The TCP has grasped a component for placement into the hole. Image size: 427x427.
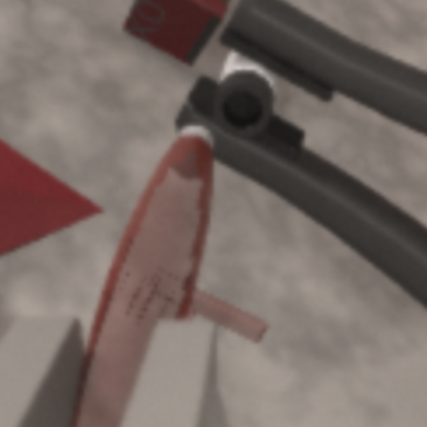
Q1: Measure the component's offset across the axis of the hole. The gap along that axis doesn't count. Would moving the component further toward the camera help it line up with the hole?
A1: Yes
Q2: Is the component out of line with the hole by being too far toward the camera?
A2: No
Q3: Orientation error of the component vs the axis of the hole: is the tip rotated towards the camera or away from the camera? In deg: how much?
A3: away, 1 deg
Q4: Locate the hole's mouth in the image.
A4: [242, 110]
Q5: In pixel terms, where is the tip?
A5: [195, 142]
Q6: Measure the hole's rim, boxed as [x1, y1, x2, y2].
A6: [222, 91, 261, 129]
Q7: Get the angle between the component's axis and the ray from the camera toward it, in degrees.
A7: 17 deg
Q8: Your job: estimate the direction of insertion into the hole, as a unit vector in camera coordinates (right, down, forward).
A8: [0.00, -0.36, 0.93]
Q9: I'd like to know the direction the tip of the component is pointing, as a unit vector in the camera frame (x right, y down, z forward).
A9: [-0.01, -0.34, 0.94]
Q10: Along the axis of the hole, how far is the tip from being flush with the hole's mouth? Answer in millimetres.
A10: 11.2 mm
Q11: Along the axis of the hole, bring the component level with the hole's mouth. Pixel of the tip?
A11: [203, 118]
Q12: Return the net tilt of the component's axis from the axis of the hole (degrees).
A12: 1 deg
